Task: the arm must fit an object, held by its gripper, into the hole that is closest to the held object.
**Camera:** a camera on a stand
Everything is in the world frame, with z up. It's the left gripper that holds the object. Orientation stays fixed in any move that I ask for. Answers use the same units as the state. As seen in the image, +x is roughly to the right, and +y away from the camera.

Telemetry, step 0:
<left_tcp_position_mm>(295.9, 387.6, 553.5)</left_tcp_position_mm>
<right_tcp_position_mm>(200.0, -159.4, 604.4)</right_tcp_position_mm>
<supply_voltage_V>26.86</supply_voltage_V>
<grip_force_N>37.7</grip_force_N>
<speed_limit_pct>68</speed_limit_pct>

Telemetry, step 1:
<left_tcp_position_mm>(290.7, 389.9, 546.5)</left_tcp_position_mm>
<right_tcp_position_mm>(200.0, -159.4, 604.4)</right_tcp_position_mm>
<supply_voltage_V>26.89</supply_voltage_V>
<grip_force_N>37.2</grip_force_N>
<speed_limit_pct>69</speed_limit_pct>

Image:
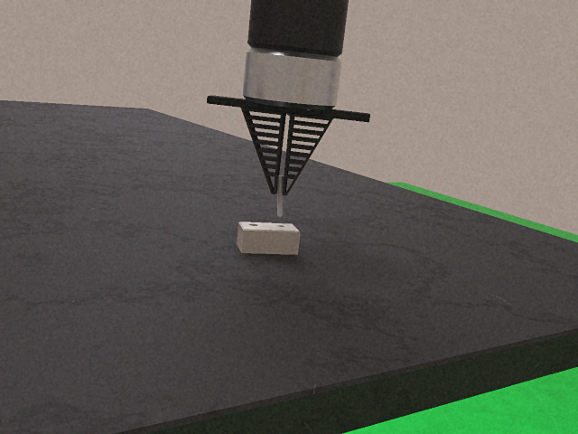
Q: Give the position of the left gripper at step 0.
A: (295.9, 387.6, 553.5)

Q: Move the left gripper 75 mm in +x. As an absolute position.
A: (365.7, 389.9, 546.5)

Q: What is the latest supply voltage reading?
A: 26.89 V
